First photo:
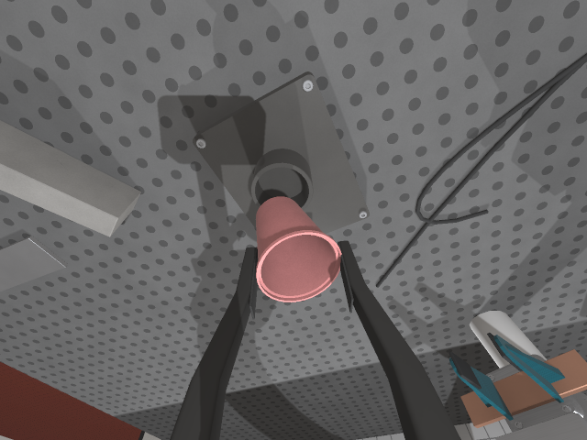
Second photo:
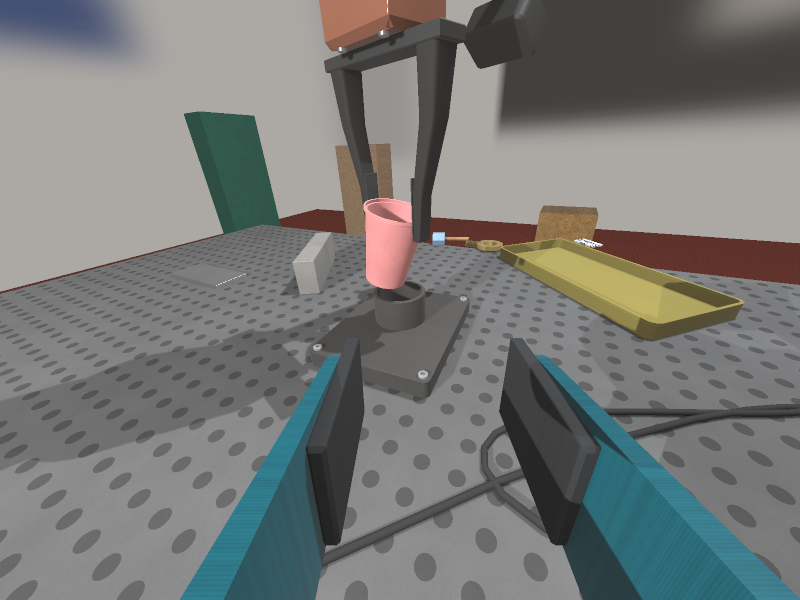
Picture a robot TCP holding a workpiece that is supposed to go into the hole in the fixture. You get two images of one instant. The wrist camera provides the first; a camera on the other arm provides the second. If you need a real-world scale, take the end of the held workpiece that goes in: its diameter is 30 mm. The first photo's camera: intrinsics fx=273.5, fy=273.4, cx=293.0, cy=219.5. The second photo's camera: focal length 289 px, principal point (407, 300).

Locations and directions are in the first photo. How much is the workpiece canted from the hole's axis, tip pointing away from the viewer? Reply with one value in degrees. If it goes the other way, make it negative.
6
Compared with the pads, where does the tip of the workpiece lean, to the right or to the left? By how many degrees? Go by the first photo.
13 degrees left
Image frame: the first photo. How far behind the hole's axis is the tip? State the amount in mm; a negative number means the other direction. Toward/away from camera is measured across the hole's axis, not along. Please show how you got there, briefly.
The first photo: tip at (278, 217), hole at (282, 192)
The second photo: tip at (385, 277), hole at (399, 290)
Let g be the gap along the axis, d the offset away from the first photo's camera, and s the offset to the right in the first photo
s ≈ -1.4 mm
In the first photo it looks 16.4 mm out along the axis: 0.5 g + 0.87 d + 0.01 s = 16.4
In the second photo it looks 10.3 mm out along the axis: 0.9 g - 0.24 d - 0.36 s = 10.3
Solving: g = 13.8 mm, d = 10.9 mm
=> 10.9
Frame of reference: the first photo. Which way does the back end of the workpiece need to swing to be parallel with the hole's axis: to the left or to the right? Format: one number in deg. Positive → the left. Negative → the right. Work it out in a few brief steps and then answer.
Tip at (278, 217)
50 mm back along its center line: (298, 265)
If it were straight, that would be at (275, 273)
The difference has a component of 23.2 px to the right
At about 1.97 px/mm, that's 23.2 / 1.97 = 11.8 mm
Its back end leans asin(11.8 / 50) = 14° that way, so its tip points to the left
=> 14
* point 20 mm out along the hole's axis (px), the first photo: (281, 208)
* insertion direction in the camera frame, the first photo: [-0.01, -0.58, 0.81]
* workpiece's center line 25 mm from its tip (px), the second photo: (390, 248)
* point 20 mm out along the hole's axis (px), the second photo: (398, 267)
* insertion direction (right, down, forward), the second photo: [0.04, 0.88, 0.47]
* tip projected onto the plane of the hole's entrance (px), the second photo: (386, 293)
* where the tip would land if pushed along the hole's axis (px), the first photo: (279, 205)
